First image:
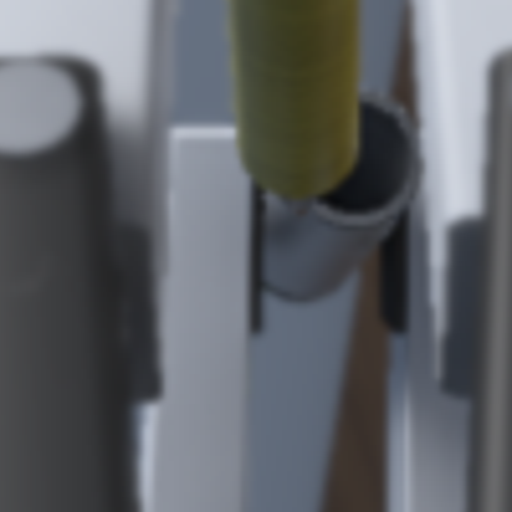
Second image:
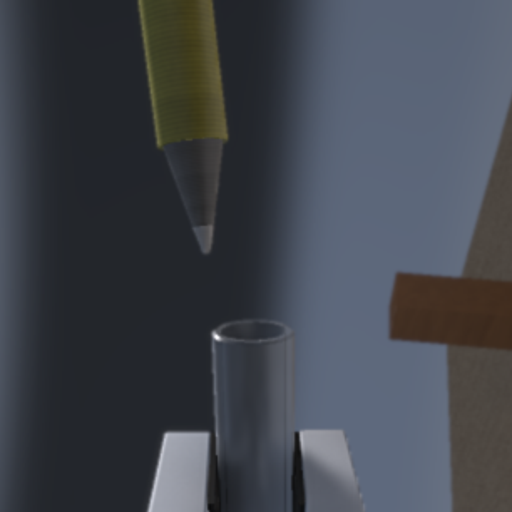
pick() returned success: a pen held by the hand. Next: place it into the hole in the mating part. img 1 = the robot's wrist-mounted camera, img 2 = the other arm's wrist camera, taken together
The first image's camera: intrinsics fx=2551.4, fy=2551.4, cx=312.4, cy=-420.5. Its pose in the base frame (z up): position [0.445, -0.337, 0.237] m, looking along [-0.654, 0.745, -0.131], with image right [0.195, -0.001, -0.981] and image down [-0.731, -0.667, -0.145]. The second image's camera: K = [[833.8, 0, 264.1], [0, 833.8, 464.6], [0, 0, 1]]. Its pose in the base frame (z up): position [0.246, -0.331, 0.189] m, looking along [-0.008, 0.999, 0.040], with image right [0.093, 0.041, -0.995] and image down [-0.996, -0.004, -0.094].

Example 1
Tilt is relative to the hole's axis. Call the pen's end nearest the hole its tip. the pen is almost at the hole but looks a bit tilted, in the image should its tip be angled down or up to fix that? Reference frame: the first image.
its tip should be angled up.
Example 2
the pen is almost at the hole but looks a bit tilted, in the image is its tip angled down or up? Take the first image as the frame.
its tip is angled down.
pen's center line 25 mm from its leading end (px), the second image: (182,56)
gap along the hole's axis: 12.9 mm
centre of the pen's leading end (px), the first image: (298,211)
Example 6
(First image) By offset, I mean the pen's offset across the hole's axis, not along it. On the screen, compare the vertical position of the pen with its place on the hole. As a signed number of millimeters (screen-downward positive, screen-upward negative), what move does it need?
-6.7 mm
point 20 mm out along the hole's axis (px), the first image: (383,111)
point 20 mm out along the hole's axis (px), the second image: (250,191)
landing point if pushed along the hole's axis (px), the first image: (284,235)
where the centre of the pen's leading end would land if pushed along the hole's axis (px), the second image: (210,344)
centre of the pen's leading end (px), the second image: (206,253)
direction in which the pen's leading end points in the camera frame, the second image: [0.11, 0.97, 0.22]
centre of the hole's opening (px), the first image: (354,157)
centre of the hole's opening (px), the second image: (253,330)
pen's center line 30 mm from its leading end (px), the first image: (295,51)
